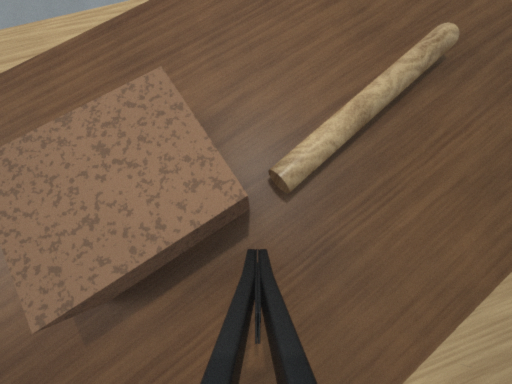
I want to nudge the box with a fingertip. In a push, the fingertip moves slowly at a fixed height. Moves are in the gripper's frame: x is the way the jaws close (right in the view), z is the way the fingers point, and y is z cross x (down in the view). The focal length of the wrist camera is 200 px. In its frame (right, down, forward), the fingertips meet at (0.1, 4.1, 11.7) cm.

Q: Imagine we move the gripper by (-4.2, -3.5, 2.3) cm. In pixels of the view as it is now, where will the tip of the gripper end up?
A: (191, 191)

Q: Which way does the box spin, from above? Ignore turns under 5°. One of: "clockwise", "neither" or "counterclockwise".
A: counterclockwise
